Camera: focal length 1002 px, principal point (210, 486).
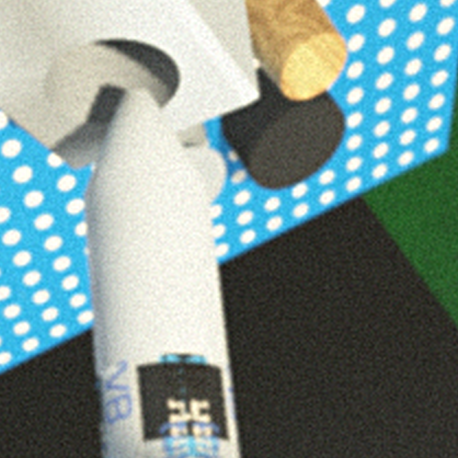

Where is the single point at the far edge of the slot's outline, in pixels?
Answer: (118, 123)
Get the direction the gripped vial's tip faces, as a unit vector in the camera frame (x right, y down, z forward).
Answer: [-0.10, -0.97, 0.22]
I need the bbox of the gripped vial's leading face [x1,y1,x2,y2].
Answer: [121, 88, 151, 106]
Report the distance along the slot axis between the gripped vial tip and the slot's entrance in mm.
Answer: 0 mm
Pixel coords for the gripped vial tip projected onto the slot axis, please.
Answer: (113, 85)
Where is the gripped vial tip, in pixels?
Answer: (136, 97)
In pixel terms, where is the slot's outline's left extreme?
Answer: (44, 91)
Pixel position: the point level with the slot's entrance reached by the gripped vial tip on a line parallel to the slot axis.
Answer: (136, 96)
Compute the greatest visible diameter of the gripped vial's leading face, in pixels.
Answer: 30 px
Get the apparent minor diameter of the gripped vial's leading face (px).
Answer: 18 px
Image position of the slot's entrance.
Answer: (113, 84)
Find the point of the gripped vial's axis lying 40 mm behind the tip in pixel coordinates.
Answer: (165, 395)
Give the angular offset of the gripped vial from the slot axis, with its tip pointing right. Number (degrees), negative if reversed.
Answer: 1
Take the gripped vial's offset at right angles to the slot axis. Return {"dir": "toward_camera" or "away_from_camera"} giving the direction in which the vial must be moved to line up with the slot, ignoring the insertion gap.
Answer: {"dir": "toward_camera"}
